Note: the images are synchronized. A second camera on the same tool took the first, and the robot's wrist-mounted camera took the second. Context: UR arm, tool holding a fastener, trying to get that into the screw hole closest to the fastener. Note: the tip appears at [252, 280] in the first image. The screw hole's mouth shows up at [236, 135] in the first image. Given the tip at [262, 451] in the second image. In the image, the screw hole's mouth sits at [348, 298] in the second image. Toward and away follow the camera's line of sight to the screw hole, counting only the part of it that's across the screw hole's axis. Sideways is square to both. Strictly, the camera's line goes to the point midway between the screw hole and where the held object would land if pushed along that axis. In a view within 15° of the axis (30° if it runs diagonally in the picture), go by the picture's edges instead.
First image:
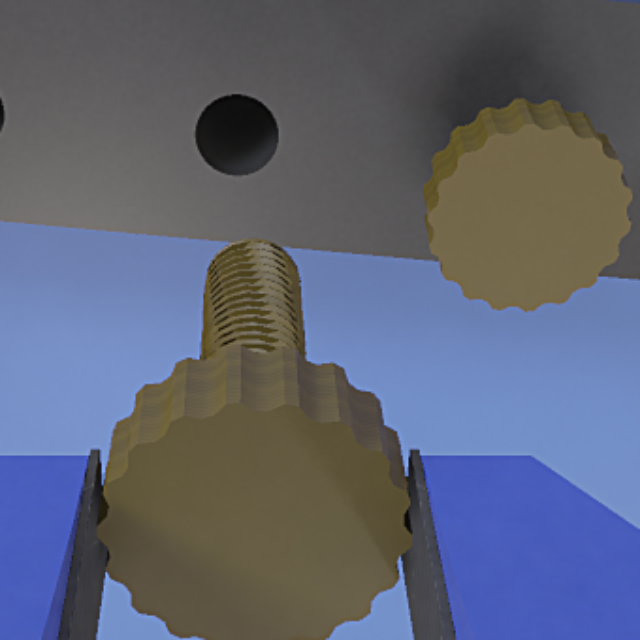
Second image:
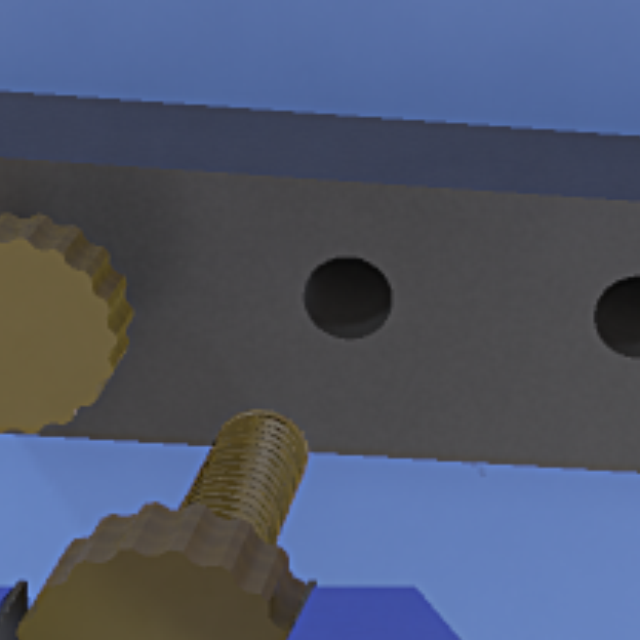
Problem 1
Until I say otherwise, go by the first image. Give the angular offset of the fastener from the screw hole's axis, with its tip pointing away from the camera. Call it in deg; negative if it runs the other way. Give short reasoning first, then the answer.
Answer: Tip at [252, 280]
30 mm back along its center line: [254, 493]
If it were straight, that would be at [239, 496]
The difference has a component of 4.3 px nearer to the camera
At about 12.64 px/mm, that's 4.3 / 12.64 = 0.3 mm
Its rear end leans asin(0.3 / 30) = 1° that way, so its tip points further from the camera
Answer: 1
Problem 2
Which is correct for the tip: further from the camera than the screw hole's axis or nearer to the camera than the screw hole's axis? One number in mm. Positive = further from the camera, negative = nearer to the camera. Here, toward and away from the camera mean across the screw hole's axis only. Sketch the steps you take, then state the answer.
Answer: The first image: tip at [252, 280], screw hole at [236, 135]
The second image: tip at [262, 451], screw hole at [348, 298]
Let g be the gap along the axis, d the offset away from the first image's camera, and s the offset to the right in the first image
s ≈ 2.5 mm
In the first image it looks 11.2 mm out along the axis: 0.36 g + 0.93 d - 0.02 s = 11.2
In the second image it looks 14.1 mm out along the axis: 0.38 g - 0.88 d + 0.27 s = 14.1
Solving: g = 33.4 mm, d = -0.8 mm
Answer: -0.8
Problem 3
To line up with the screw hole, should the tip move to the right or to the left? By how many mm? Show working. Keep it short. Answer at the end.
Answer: Tip at [252, 280], screw hole at [236, 135]
Gap along the axis ≈ 33.6 mm
Pushed straight in, it lands at [261, 131]
Its miss has a component of 24.1 px to the right
Scale that way ≈ 9.65 px/mm
Offset = 24.1 / 9.65 = 2.5 mm
Answer: left, 2.5 mm
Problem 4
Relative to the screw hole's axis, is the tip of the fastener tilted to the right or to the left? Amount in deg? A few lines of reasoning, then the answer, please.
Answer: Tip at [252, 280]
30 mm back along its center line: [254, 493]
If it were straight, that would be at [239, 496]
The difference has a component of 15.3 px to the right
At about 15.72 px/mm, that's 15.3 / 15.72 = 1.0 mm
Its rear end leans asin(1.0 / 30) = 2° that way, so its tip points to the left
Answer: left, 2 deg
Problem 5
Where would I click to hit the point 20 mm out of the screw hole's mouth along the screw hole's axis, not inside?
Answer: [228, 216]
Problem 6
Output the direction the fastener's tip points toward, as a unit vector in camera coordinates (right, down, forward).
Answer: [0.00, -0.60, 0.80]
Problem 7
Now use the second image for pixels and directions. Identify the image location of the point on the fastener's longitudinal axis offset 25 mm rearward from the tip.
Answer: [190, 605]
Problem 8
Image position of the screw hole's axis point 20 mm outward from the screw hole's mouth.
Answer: [318, 379]
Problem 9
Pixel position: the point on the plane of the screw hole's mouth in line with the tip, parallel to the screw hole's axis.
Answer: [322, 303]
